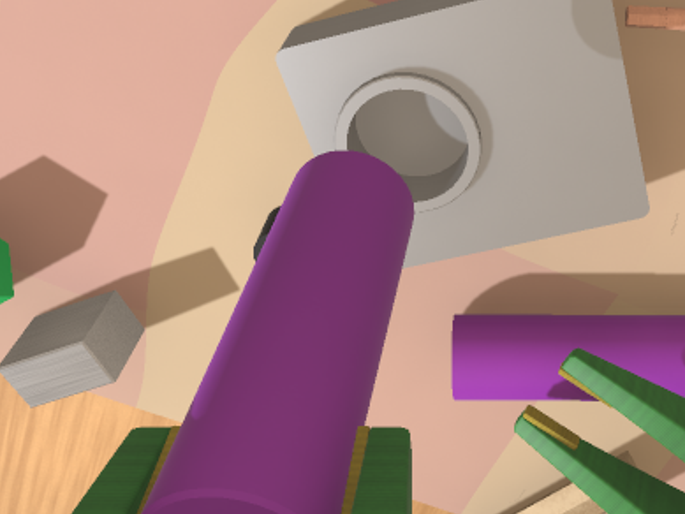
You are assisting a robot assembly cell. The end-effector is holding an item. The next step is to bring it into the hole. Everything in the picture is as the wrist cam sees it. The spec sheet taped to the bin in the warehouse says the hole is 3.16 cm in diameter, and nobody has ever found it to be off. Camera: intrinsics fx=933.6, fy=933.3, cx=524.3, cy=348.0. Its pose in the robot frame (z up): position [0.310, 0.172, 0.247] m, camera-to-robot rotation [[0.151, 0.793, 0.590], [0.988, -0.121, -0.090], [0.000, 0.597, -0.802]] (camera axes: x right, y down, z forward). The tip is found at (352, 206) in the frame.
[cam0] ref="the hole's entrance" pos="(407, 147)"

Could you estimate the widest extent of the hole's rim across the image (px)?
123
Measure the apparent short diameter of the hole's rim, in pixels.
110
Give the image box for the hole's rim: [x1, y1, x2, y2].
[346, 89, 467, 201]
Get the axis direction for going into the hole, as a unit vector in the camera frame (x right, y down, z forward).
[0.00, -0.60, 0.80]
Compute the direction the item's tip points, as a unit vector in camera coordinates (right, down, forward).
[0.03, -0.63, 0.77]
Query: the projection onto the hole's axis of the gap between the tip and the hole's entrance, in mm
44.9
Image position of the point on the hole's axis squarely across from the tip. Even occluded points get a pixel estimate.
(387, 233)
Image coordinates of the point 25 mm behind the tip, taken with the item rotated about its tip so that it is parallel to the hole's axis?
(333, 267)
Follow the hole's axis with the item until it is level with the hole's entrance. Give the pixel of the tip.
(378, 123)
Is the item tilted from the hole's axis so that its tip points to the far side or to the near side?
Near side
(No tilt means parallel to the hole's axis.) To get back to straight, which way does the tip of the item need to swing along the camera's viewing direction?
Away from the camera
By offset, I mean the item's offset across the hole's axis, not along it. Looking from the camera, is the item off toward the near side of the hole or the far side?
Near side
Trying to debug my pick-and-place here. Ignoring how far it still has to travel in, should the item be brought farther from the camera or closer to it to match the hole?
Farther
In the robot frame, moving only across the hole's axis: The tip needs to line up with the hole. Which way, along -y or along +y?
+y
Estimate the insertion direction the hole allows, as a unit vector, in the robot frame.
[0.00, 0.00, -1.00]
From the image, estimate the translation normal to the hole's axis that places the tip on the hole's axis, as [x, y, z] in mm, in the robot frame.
[7.8, 5.9, 0.0]
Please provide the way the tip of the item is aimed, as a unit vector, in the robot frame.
[-0.04, 0.04, -1.00]
